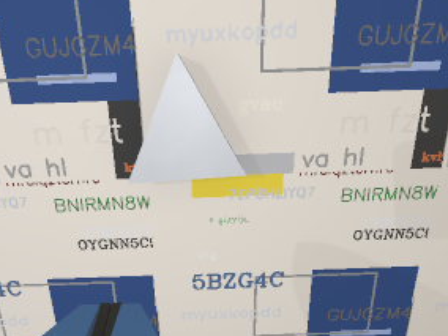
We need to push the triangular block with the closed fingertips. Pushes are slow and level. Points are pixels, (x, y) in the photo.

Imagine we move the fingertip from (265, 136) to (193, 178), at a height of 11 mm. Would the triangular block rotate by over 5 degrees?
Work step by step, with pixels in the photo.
In the photo, it goes mostly left.
The center of mass is at (184, 135).
The push's line passes below the center of mass.
Pushing left, below the center of mass, turns it clockwise.
Answer: Yes
